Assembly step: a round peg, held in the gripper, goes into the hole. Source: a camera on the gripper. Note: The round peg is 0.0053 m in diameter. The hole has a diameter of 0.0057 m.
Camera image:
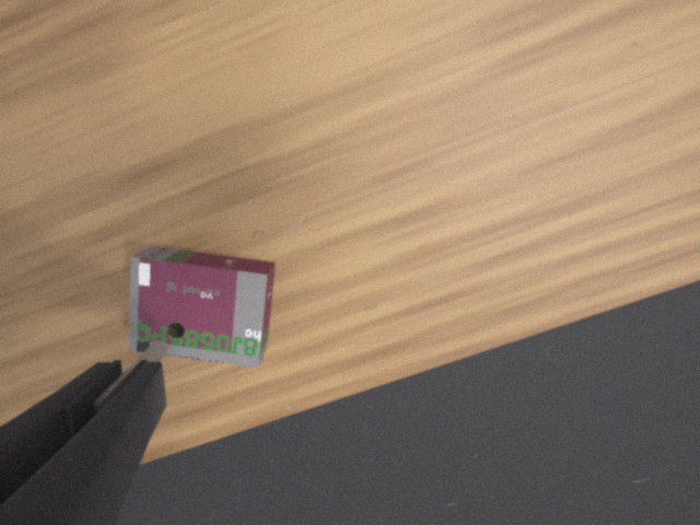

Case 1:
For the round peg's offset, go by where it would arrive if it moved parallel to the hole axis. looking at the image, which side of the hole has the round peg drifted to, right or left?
right
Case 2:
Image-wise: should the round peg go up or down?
Down
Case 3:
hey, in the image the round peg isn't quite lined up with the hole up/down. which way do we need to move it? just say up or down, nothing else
down
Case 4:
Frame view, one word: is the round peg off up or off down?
up
